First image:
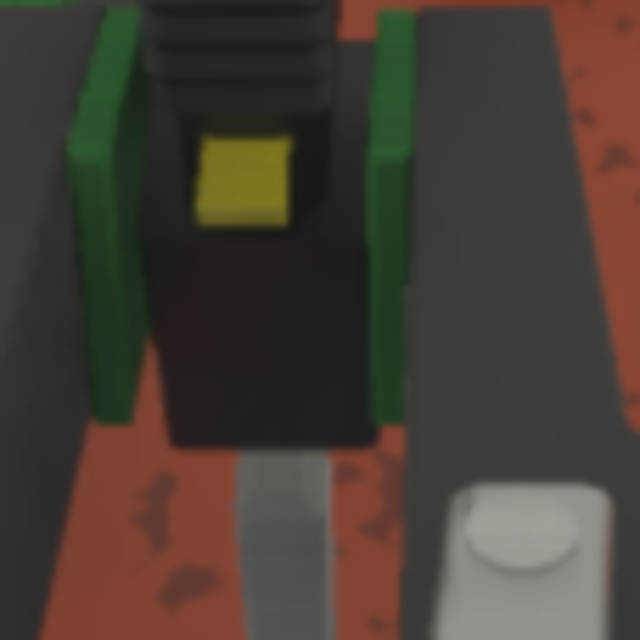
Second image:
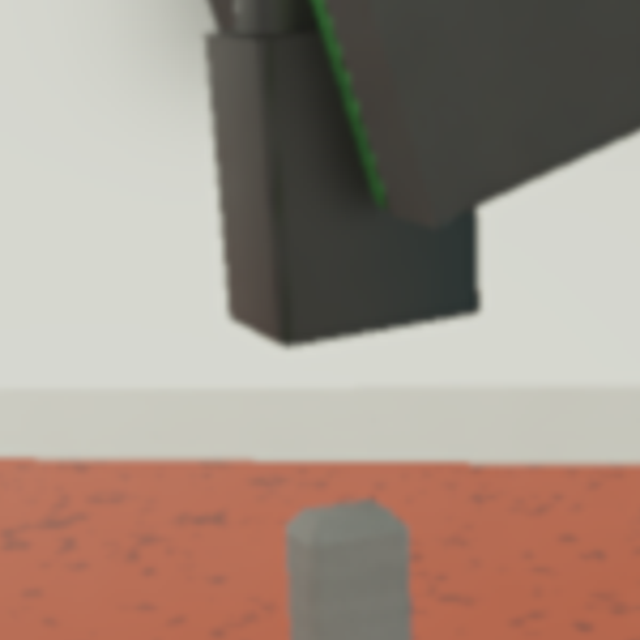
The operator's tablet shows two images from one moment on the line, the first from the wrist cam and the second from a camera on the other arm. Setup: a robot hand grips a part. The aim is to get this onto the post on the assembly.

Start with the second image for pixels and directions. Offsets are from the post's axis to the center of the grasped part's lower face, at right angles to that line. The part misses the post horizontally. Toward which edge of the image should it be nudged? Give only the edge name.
left
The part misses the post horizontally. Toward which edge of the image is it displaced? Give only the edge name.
right
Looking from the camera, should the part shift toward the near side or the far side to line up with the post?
Near side
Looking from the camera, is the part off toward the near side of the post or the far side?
Far side
